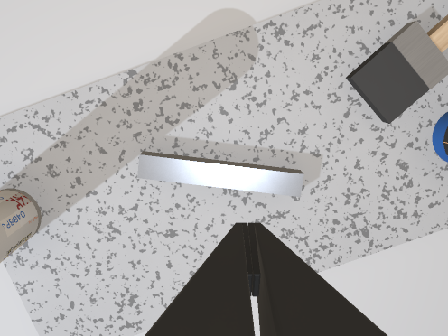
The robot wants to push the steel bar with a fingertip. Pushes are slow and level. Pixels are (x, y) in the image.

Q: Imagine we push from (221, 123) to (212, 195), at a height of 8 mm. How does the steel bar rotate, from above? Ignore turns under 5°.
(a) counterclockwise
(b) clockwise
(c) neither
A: a
